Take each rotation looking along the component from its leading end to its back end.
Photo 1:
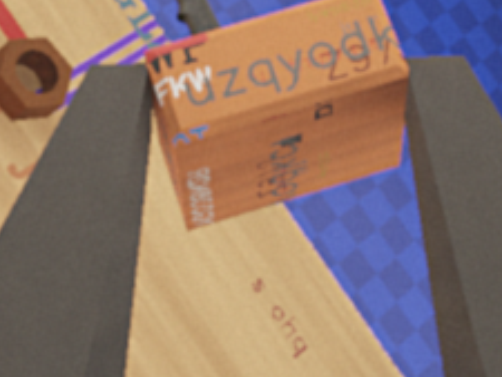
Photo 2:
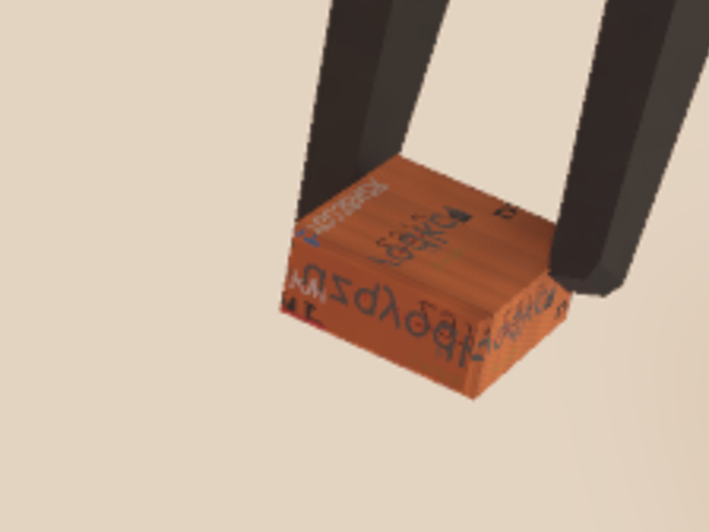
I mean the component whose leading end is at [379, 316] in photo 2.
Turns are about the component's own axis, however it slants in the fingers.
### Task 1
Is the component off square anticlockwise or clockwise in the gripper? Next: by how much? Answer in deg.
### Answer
17° clockwise

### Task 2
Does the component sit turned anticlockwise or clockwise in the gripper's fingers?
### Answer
Clockwise
